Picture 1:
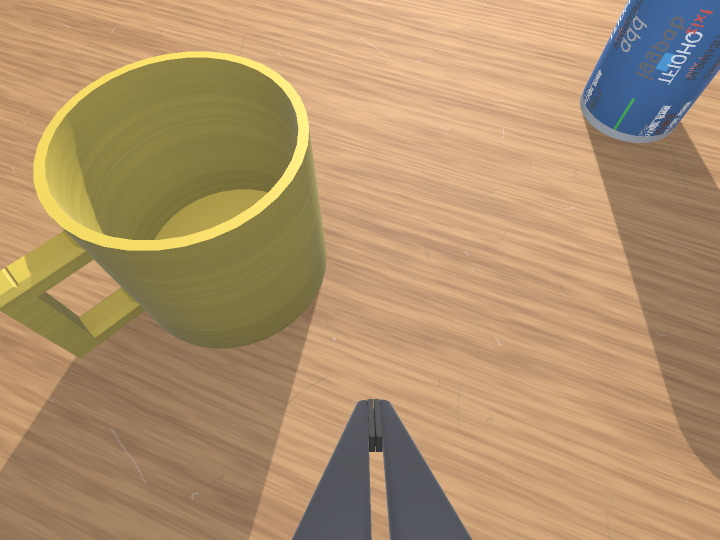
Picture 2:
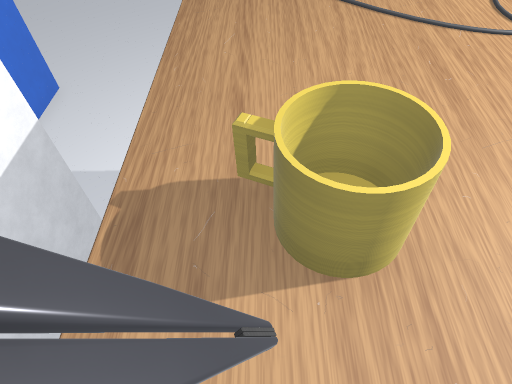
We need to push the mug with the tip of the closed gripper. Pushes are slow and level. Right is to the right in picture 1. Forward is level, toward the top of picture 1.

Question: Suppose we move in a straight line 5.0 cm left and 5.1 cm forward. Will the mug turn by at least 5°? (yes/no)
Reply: no

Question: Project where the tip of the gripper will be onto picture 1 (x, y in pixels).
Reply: (240, 270)
